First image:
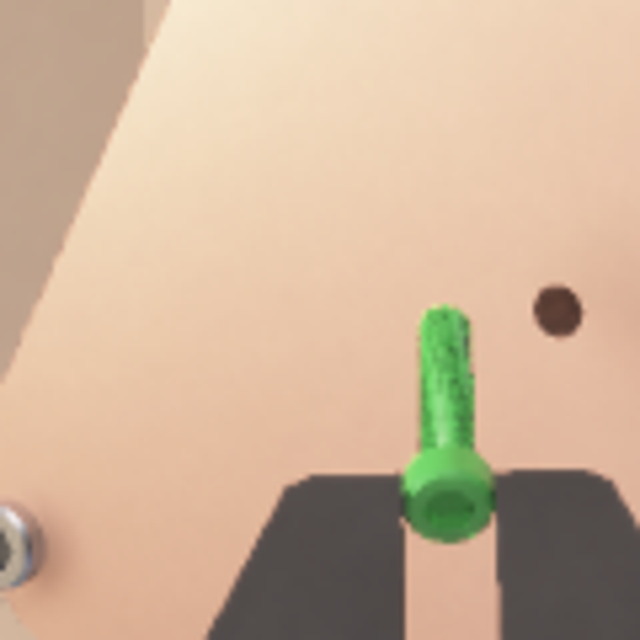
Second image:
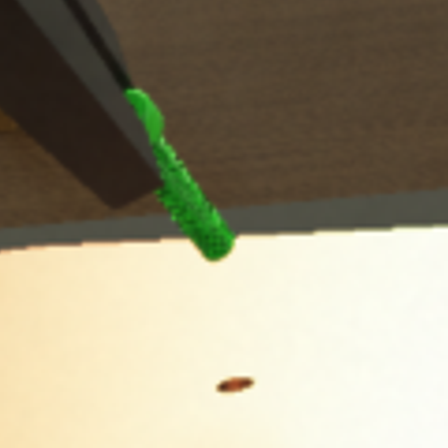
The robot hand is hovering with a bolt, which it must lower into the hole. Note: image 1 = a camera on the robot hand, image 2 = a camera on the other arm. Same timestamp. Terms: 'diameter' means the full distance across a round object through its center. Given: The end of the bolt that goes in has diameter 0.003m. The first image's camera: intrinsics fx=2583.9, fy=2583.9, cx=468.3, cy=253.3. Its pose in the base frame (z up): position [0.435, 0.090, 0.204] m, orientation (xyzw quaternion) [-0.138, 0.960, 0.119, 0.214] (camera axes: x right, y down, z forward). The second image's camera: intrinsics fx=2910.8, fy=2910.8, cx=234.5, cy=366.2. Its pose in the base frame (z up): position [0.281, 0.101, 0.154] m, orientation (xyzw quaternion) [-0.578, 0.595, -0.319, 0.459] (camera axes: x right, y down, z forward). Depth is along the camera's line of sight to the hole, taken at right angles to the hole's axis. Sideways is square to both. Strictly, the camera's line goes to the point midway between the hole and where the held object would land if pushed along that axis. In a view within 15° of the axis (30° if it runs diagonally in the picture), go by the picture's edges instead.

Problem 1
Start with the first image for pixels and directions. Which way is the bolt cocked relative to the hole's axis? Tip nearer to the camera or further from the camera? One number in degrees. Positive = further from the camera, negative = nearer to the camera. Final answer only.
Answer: 16
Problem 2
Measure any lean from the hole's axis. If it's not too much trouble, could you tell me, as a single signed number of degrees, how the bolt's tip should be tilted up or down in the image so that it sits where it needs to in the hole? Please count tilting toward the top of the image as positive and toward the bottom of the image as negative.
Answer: -30°
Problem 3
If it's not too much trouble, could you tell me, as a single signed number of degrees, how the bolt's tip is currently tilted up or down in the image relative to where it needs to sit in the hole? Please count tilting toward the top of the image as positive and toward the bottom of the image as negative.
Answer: +30°
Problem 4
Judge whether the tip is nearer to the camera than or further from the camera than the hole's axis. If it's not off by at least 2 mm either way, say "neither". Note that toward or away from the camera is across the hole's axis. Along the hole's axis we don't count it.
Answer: neither
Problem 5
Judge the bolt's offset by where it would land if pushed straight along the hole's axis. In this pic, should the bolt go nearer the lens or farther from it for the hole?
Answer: Nearer
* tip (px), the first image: (444, 326)
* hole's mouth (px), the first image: (557, 311)
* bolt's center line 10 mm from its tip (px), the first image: (447, 428)
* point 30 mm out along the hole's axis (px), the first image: (302, 427)
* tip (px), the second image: (219, 247)
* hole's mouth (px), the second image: (235, 384)
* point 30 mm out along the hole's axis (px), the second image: (162, 13)
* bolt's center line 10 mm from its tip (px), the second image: (163, 171)
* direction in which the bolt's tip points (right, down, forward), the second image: [0.41, 0.53, 0.74]
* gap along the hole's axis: 10 mm
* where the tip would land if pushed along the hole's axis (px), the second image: (243, 372)
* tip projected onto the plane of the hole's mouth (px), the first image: (525, 292)
